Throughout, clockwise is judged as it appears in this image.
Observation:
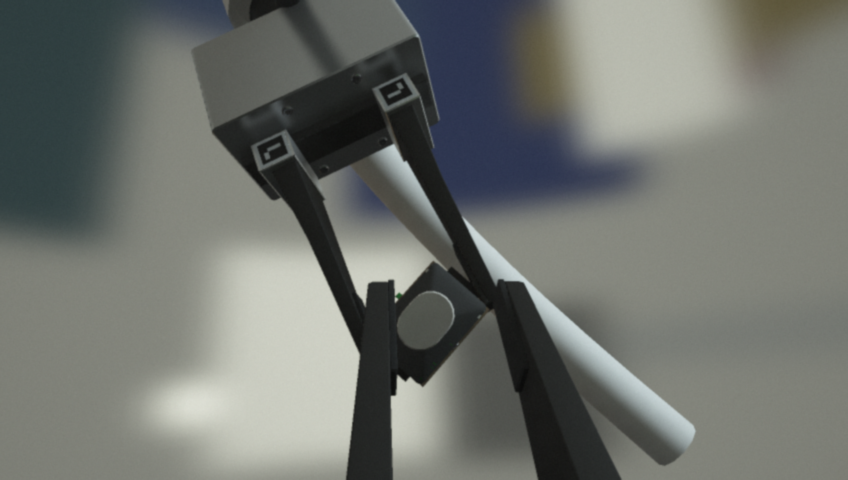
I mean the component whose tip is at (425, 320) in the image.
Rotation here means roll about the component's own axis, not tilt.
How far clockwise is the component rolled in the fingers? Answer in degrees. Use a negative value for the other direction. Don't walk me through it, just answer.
-22.5
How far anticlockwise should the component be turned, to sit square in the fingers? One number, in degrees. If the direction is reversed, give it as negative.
-22.5
